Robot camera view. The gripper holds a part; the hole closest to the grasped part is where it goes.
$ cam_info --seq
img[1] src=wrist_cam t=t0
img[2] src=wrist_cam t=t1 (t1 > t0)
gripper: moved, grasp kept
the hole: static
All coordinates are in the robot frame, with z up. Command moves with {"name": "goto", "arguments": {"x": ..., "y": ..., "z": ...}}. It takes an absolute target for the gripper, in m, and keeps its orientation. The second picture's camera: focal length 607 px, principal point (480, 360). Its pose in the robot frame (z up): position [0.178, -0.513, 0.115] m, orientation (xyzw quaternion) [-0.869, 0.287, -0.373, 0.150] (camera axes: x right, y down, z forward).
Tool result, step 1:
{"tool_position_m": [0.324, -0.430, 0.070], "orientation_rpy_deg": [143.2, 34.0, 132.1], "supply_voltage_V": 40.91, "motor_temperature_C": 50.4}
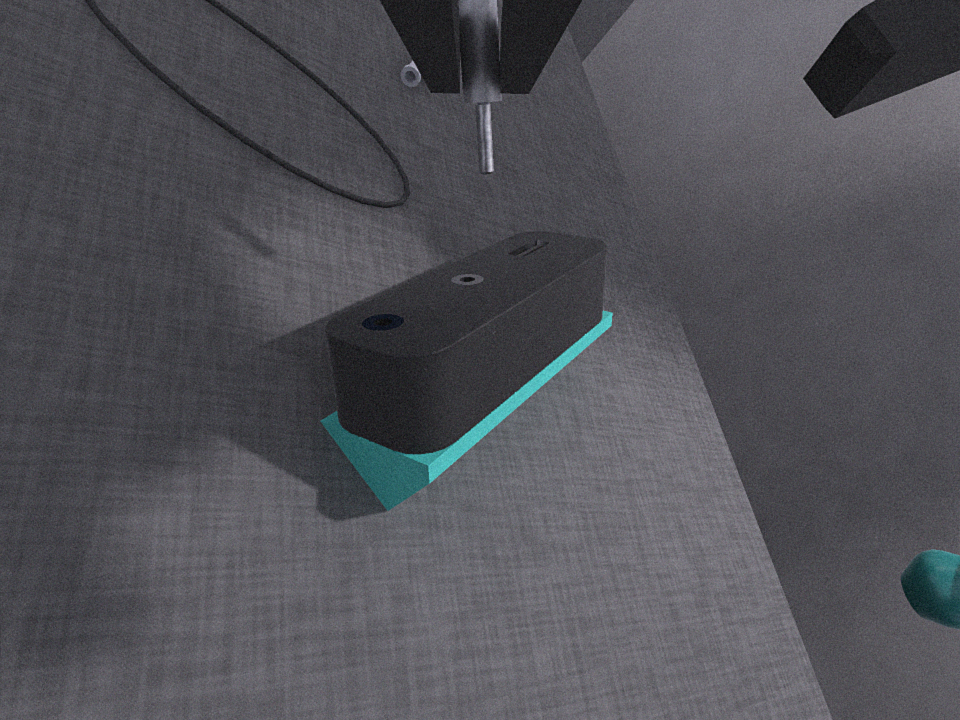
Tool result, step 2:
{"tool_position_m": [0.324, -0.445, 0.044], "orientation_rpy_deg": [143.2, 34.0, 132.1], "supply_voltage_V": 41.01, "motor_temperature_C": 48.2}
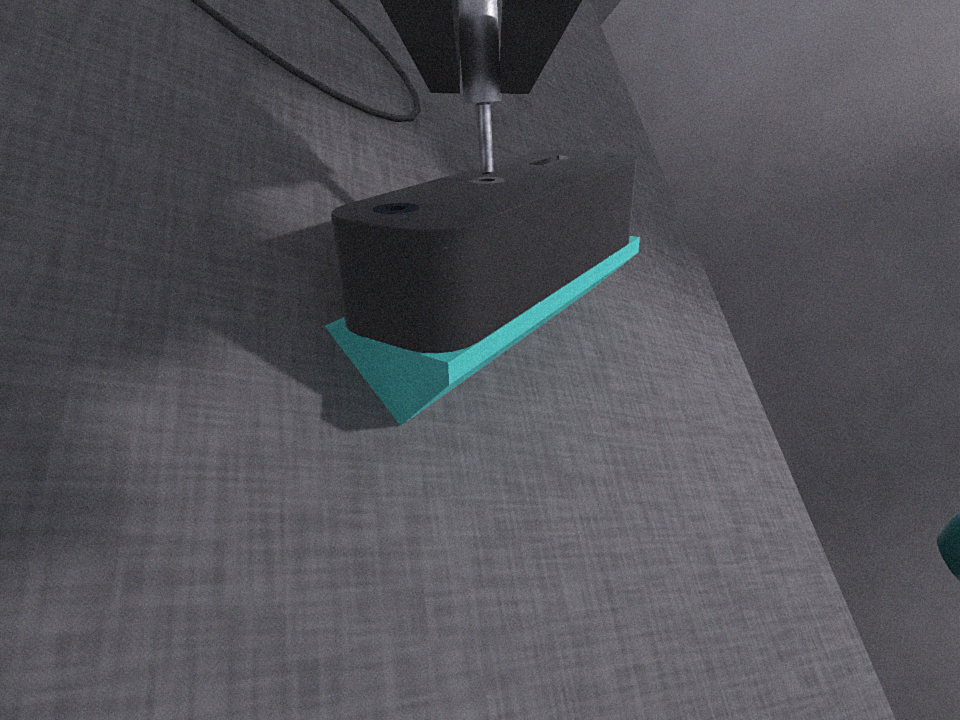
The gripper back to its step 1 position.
{"name": "goto", "arguments": {"x": 0.324, "y": -0.430, "z": 0.070}}
